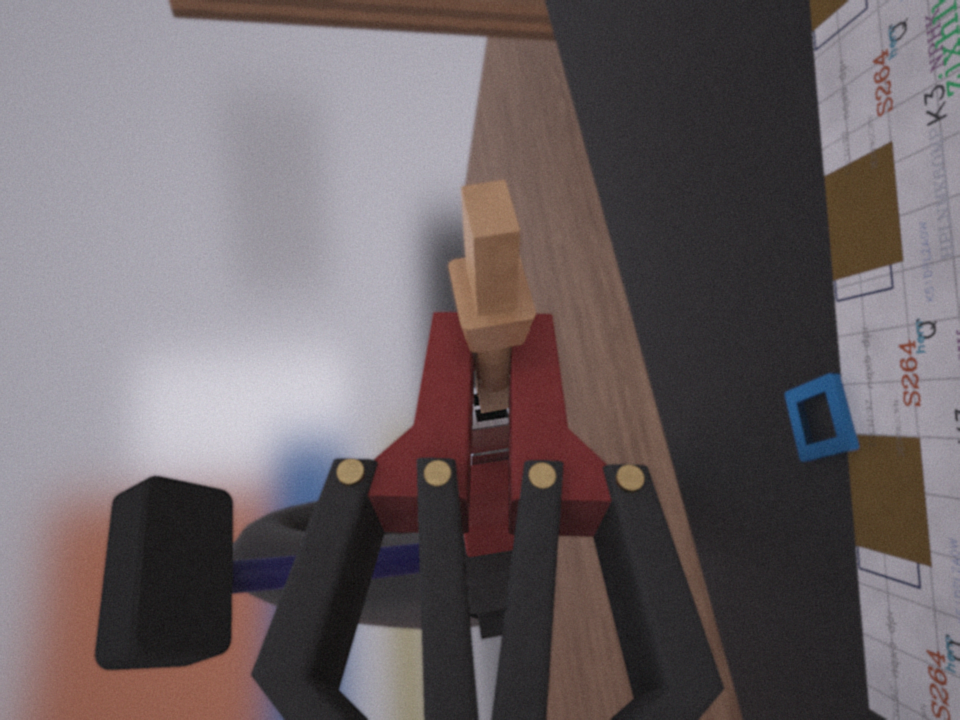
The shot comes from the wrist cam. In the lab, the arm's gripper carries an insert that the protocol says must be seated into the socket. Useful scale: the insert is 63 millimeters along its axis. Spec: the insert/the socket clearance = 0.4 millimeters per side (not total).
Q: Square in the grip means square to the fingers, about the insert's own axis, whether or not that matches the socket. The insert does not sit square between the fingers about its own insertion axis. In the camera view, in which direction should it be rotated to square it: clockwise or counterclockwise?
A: Clockwise
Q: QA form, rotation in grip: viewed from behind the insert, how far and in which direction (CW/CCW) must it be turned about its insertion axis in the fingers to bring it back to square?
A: 12° CW
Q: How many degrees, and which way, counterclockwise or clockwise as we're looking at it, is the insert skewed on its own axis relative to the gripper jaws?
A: 12 degrees counterclockwise
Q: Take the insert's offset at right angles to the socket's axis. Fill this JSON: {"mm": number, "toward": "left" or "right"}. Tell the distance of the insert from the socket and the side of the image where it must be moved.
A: {"mm": 0.6, "toward": "left"}
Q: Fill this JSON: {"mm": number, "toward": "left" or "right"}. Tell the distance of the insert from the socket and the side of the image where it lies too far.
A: {"mm": 0.6, "toward": "right"}
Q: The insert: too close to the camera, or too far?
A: Too close
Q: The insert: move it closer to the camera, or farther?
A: Farther
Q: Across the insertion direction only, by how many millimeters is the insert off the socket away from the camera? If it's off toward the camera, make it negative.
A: -4.1 mm
